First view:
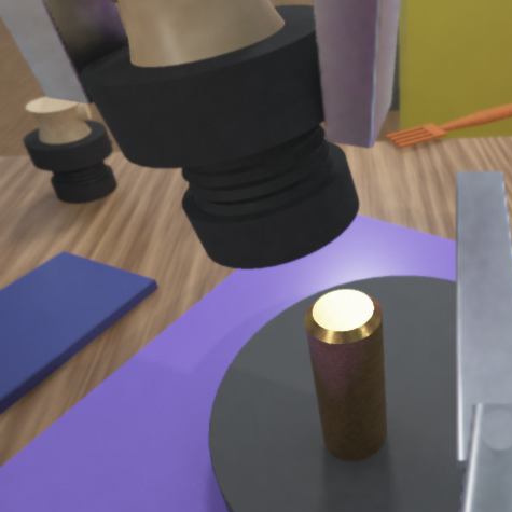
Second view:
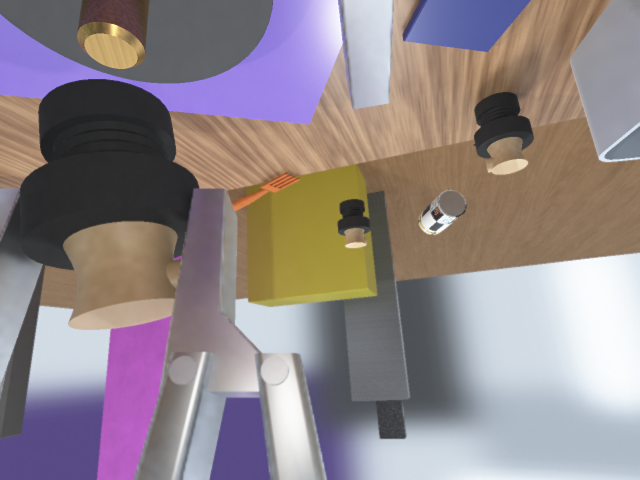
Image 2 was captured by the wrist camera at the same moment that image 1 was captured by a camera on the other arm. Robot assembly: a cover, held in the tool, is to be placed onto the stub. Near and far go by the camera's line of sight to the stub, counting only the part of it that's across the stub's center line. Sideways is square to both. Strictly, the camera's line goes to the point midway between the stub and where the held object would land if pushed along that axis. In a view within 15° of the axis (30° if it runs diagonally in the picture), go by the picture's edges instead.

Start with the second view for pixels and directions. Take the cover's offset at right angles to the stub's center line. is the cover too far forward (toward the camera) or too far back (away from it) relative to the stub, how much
too far forward, 10.9 mm
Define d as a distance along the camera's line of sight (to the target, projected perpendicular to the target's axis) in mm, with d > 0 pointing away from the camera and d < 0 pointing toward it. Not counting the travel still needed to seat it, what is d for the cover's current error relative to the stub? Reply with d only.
-10.9
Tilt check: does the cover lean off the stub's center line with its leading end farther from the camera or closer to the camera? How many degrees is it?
Farther, 7°
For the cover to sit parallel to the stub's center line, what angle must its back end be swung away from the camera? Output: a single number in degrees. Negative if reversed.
7
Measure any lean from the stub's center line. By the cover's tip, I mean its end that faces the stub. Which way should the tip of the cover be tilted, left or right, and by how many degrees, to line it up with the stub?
Right, 9 degrees
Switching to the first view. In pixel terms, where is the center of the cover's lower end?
[283, 221]
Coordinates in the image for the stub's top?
[343, 309]
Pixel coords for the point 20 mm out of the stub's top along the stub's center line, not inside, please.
[336, 239]
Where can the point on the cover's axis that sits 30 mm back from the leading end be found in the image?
[219, 62]
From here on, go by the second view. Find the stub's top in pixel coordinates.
[111, 52]
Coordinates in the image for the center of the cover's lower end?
[109, 120]
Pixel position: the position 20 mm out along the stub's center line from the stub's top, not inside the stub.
[105, 110]
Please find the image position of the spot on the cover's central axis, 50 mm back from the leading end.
[132, 314]
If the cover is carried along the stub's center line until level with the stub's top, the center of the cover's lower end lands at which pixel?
[119, 26]
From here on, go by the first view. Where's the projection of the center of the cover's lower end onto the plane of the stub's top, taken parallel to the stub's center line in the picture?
[302, 332]
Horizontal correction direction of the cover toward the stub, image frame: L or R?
R
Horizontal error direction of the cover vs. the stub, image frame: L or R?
L
